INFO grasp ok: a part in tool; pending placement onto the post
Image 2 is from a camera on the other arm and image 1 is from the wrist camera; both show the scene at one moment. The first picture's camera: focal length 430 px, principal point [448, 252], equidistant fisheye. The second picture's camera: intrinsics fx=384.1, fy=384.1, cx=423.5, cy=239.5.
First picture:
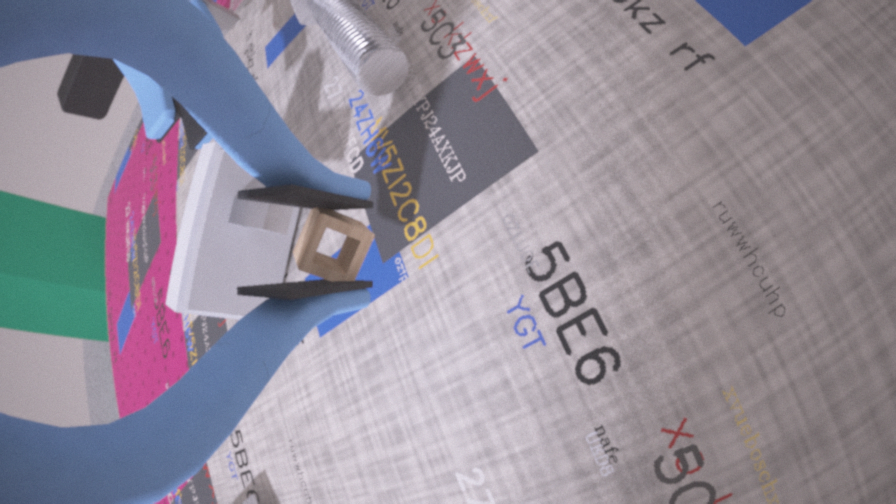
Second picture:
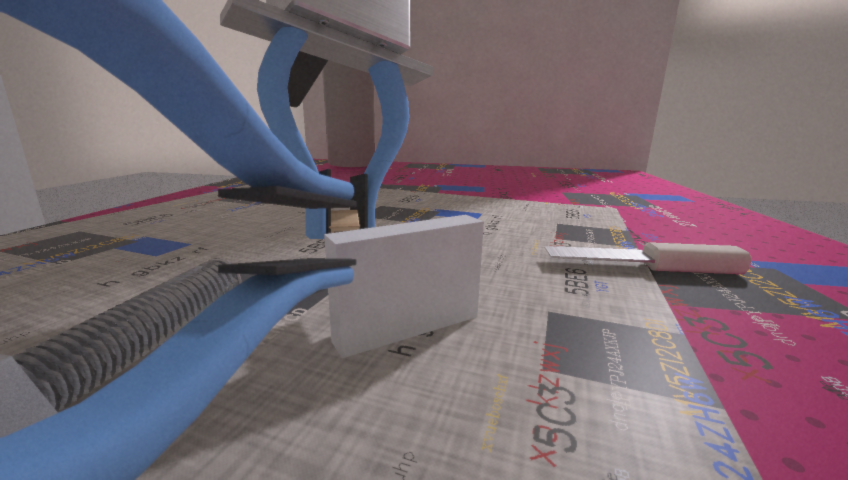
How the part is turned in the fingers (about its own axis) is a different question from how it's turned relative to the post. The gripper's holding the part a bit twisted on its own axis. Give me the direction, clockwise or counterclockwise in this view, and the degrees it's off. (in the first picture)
Clockwise, 20°
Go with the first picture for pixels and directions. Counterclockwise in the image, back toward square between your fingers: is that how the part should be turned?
Yes
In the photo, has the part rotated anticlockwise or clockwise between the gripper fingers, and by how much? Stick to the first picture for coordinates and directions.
It has rotated 20° clockwise between the fingers.
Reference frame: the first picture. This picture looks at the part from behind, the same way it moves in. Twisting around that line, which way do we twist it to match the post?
Counterclockwise.
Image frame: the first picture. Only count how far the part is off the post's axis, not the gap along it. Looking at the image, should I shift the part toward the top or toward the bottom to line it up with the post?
Shift it toward the top of the image.
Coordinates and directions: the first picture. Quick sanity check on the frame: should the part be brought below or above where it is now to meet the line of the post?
Above
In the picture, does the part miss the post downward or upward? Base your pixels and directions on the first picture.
It misses downward in the picture.
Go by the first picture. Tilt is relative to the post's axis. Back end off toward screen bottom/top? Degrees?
Toward screen bottom, 13°
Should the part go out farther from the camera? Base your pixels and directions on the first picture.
No
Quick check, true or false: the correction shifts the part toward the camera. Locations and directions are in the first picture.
True
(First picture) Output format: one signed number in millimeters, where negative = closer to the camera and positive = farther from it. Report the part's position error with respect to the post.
4
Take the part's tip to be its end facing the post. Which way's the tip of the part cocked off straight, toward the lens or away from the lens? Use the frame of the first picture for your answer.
Away
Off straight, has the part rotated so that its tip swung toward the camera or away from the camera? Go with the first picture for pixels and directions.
Away from the camera
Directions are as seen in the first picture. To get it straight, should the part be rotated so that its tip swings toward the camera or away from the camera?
Toward the camera
